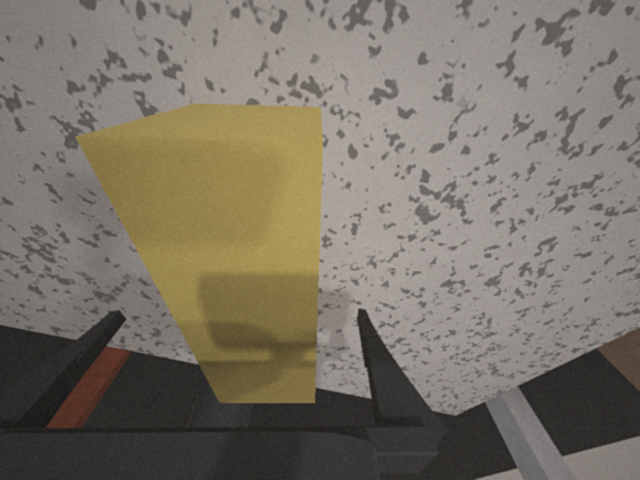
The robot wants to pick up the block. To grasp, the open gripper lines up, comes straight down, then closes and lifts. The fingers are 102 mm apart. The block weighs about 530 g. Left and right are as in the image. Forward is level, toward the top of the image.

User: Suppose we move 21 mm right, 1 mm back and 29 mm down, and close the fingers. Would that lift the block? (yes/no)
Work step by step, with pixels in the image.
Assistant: Open fingertips: (199, 269) and (389, 268)
Their height above the table: 31 mm
Way in: clear.
The fingers overlap it by 35 mm from their tips.
Width at the pads: 58 mm
Once gripped, the pads press on it head-on.
Weight: about 530 g
Center of mass: (263, 274), 4 mm horizontally from the middle of where it's gripped
The pads can hold that.
Answer: yes
